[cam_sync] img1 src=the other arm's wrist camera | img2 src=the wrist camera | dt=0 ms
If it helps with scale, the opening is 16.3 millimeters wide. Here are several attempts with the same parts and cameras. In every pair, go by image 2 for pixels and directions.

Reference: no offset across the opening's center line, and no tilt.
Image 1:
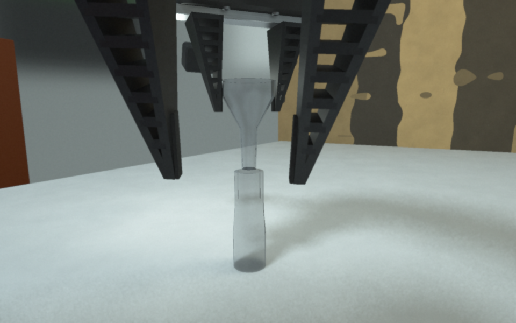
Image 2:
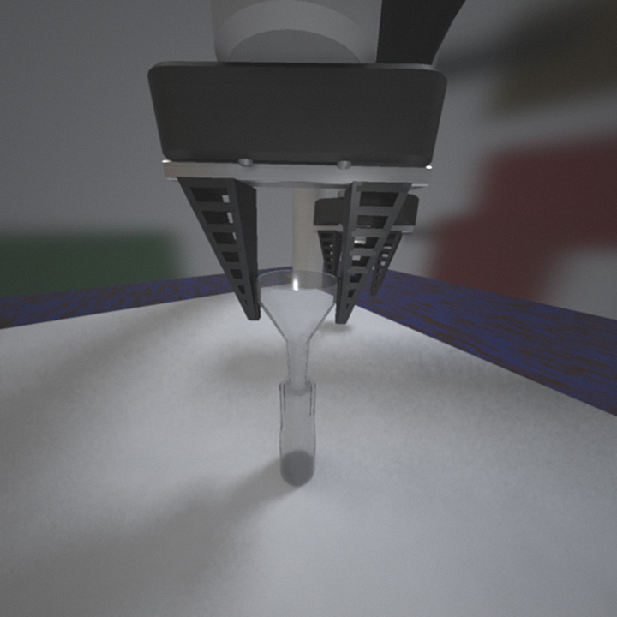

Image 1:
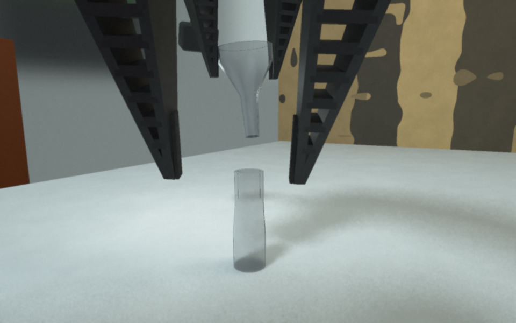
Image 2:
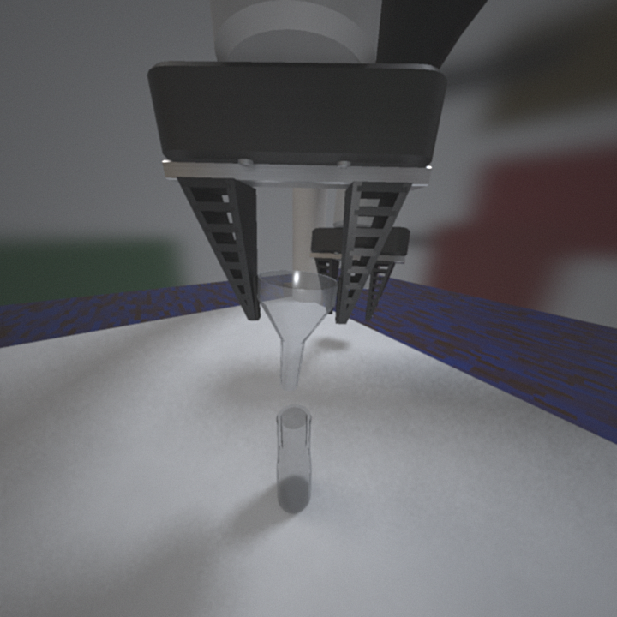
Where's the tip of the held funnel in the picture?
(288, 384)

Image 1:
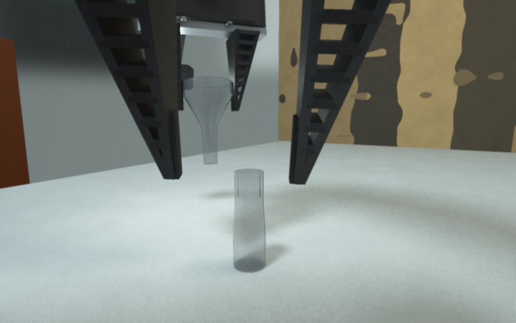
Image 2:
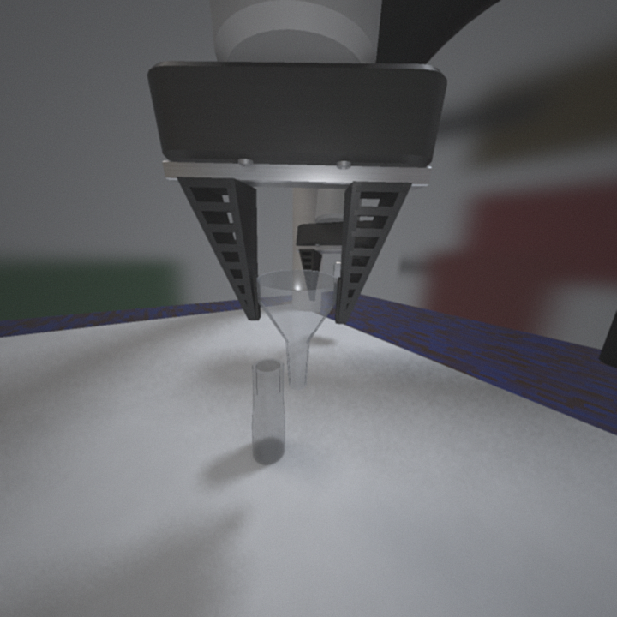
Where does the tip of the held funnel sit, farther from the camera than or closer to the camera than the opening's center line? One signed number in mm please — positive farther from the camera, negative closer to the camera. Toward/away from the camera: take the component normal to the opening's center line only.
-26.8
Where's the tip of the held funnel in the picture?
(297, 383)

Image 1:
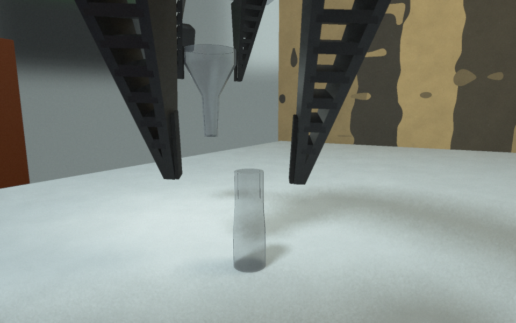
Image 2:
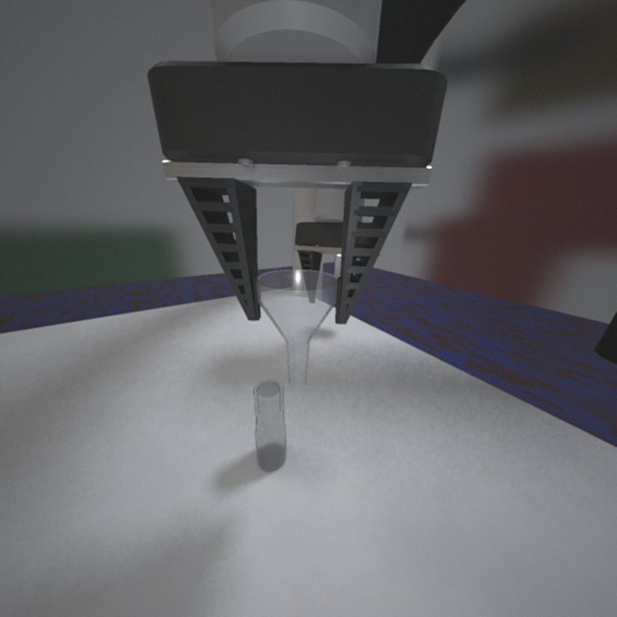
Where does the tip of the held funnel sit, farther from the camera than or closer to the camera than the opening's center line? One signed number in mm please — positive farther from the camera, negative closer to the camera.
-24.5
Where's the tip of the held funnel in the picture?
(297, 383)

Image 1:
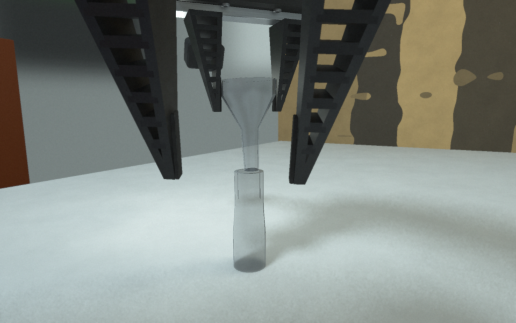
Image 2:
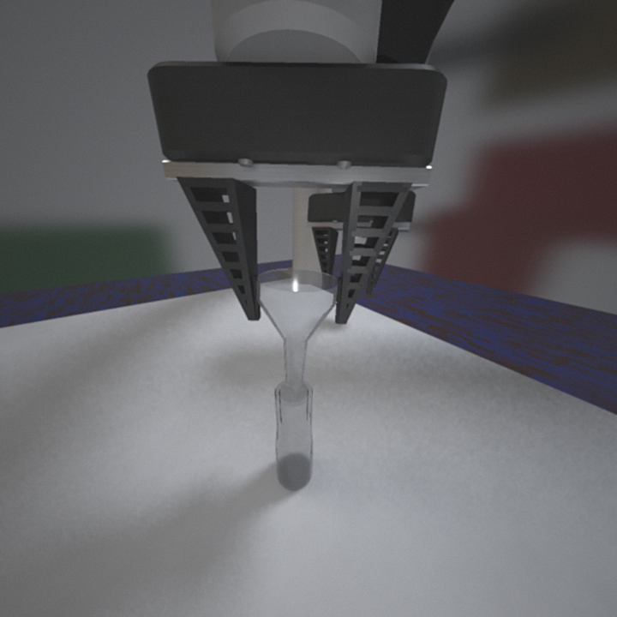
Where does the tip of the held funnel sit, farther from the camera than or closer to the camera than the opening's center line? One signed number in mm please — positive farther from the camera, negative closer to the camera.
5.2
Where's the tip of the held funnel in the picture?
(294, 382)
